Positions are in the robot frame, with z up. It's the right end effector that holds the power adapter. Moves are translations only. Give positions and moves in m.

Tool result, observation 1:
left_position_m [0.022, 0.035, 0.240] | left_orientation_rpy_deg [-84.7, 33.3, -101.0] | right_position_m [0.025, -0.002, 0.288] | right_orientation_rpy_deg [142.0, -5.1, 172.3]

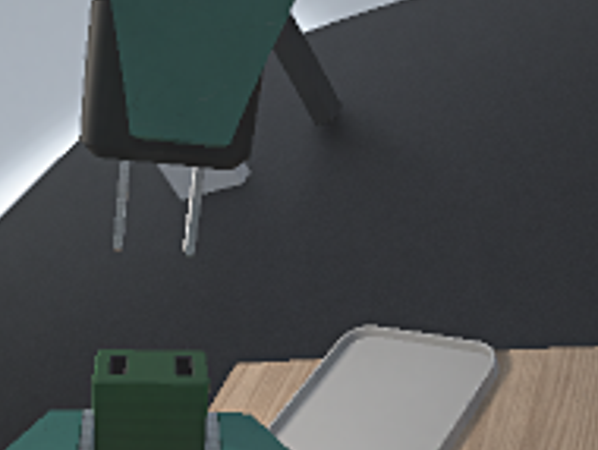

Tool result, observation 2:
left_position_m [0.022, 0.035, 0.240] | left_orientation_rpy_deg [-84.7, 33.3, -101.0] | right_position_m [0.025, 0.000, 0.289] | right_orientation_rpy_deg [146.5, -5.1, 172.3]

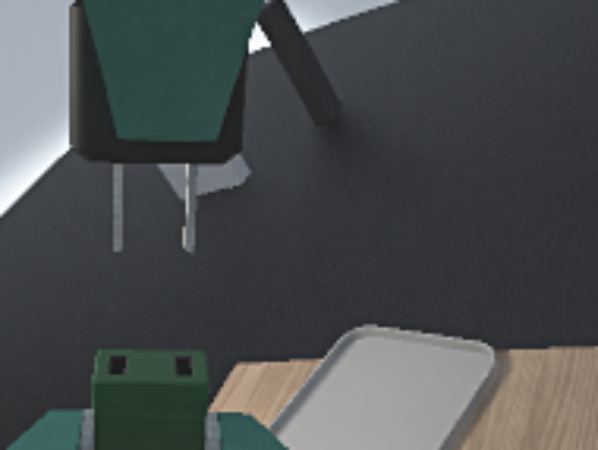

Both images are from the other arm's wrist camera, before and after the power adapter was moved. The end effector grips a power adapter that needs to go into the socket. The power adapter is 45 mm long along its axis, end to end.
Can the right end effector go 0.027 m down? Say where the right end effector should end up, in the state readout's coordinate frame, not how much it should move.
[0.025, 0.000, 0.262]
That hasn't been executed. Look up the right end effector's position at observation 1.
[0.025, -0.002, 0.288]
